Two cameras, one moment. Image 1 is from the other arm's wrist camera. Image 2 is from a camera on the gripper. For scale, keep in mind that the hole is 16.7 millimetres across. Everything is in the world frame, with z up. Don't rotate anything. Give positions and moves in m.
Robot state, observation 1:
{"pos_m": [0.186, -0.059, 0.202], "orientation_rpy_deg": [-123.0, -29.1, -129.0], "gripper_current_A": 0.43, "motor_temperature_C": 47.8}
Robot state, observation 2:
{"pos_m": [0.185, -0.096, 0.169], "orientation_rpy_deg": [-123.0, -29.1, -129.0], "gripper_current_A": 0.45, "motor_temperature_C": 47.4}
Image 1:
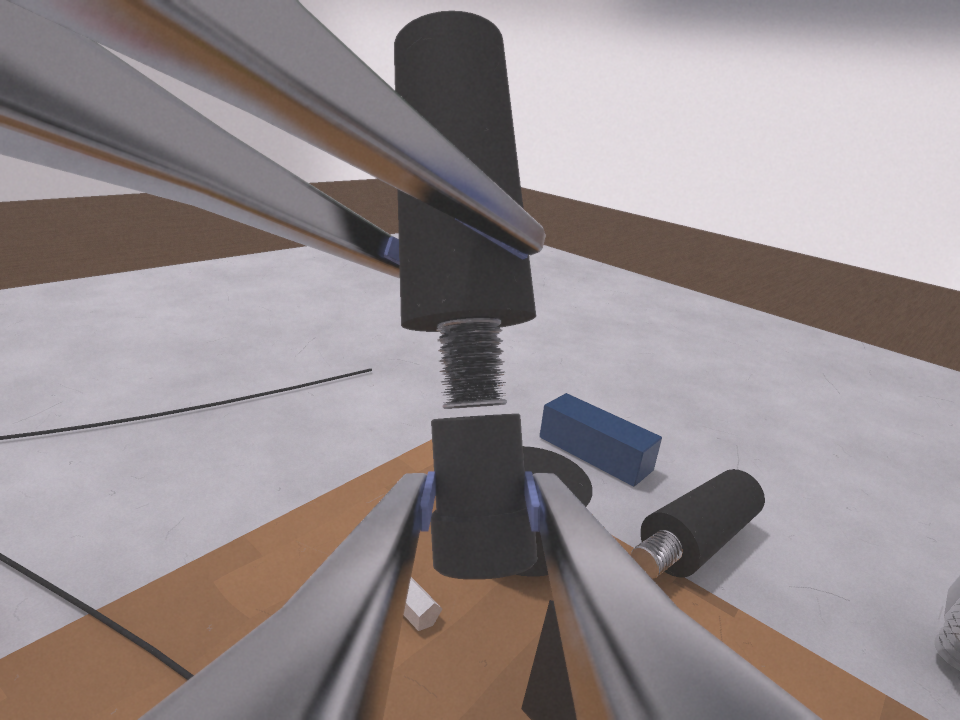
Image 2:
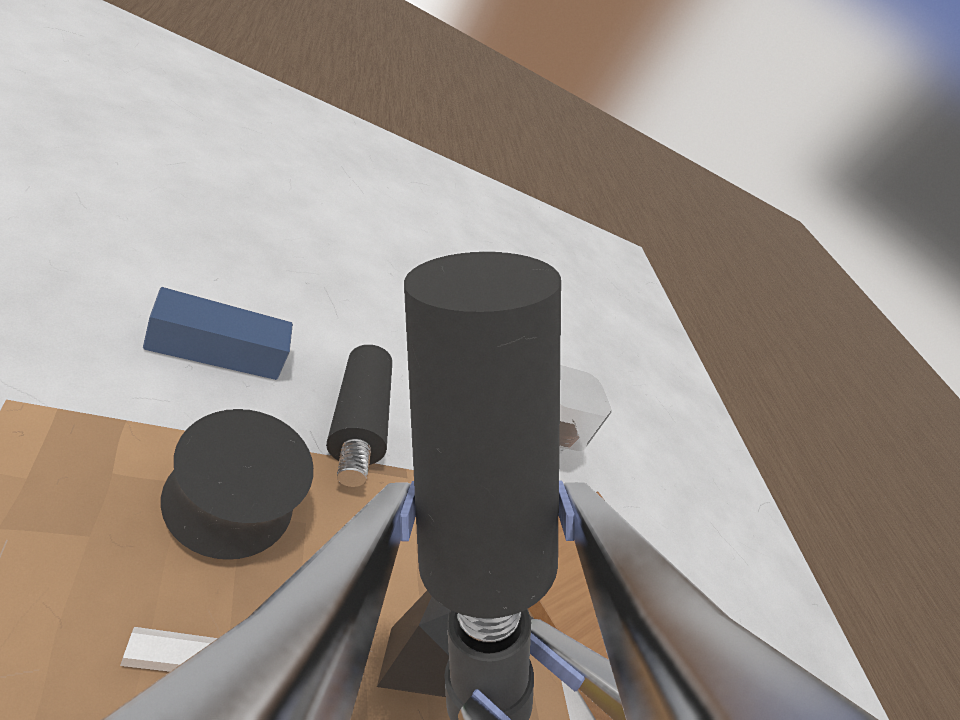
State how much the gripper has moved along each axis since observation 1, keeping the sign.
[-0.001, -0.037, -0.033]
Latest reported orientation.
[-123.0, -29.1, -129.0]
